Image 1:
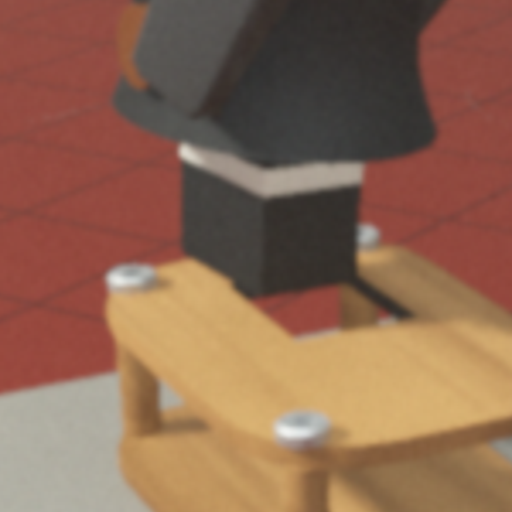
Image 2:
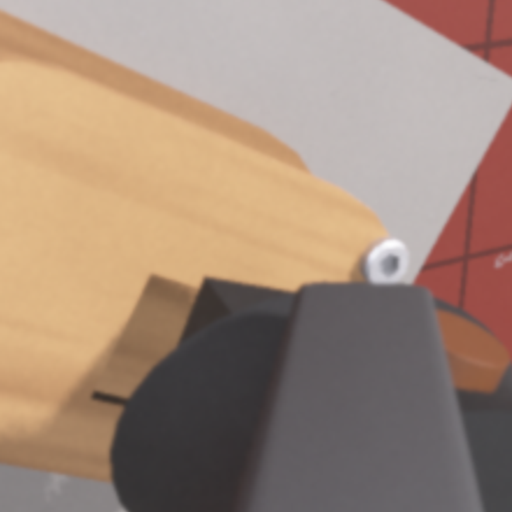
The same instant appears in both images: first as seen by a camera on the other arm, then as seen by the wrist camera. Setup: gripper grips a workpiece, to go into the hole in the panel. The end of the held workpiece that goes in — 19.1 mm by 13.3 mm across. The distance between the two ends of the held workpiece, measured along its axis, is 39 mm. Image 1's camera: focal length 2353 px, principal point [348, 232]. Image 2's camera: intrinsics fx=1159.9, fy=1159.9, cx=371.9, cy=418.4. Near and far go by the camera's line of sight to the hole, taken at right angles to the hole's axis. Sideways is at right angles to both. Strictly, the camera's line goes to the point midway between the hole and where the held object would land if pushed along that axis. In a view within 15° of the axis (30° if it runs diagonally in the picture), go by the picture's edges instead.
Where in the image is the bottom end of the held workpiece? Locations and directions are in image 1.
[267, 269]
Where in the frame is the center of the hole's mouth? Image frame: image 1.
[320, 300]
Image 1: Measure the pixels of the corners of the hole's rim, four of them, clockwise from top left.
[226, 285], [343, 263], [419, 317], [296, 341]
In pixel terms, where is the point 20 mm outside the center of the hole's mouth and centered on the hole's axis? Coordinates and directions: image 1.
[314, 141]
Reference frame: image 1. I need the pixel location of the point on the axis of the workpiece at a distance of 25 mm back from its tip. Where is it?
[273, 65]
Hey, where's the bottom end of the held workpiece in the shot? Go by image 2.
[256, 337]
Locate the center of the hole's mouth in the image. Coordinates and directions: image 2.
[202, 359]
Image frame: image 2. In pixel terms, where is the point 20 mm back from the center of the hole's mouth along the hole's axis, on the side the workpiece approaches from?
[281, 453]
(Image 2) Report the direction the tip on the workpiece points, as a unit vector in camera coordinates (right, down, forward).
[-0.47, -0.57, 0.67]
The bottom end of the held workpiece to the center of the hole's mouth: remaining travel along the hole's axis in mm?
4.4 mm
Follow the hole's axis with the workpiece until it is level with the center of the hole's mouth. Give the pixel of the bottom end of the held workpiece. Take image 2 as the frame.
[239, 319]
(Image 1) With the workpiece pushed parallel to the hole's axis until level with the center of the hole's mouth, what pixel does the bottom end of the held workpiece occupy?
[269, 304]
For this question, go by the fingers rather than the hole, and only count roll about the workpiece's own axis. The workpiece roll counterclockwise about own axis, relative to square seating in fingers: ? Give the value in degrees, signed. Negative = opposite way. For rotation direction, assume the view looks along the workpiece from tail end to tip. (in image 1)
-26.2
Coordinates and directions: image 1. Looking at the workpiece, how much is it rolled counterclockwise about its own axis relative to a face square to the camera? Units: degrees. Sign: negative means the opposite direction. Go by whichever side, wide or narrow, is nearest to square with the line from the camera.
+31.5
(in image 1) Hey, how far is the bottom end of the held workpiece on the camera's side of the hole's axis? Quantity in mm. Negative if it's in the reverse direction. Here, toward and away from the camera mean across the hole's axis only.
+0.4
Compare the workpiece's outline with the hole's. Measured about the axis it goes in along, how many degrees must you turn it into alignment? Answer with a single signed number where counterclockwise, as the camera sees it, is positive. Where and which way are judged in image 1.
-8.3 degrees
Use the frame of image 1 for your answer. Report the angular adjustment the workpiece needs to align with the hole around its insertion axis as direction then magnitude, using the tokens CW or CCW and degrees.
CW 8.3
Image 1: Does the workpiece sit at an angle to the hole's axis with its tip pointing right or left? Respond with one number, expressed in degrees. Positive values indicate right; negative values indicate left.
-3.9
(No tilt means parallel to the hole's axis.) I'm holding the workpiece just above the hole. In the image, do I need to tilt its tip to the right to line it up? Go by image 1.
Yes
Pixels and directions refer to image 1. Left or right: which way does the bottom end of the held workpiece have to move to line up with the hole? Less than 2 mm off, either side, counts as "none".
Right
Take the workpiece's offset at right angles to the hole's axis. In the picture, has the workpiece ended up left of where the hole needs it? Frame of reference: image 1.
Yes
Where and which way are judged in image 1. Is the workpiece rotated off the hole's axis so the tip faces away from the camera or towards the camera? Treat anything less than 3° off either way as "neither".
neither
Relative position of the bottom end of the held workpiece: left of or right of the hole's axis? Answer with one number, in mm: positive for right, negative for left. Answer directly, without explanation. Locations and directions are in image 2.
+6.2
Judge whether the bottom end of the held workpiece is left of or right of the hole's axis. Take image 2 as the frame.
Right
